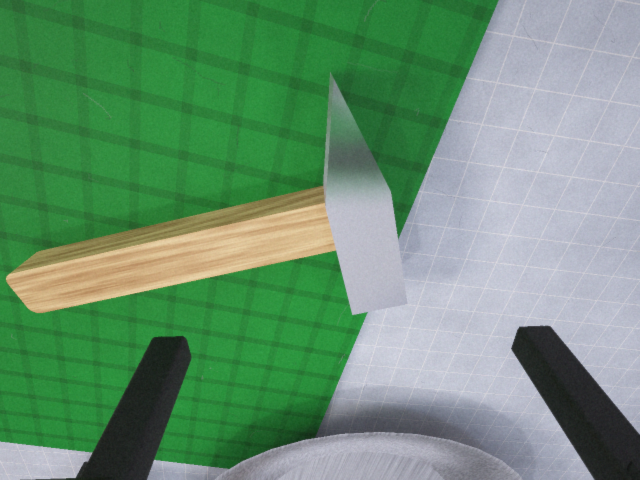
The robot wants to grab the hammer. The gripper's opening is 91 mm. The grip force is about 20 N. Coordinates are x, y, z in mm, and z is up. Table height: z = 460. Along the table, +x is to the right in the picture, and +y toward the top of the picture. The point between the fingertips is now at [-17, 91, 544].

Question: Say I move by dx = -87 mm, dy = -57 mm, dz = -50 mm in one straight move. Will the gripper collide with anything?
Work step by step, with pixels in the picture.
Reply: Path of the gripper's tip: [351, 338] to [154, 352]
Height above the table: 84 mm to 34 mm
Nothing is in the way.
Answer: No
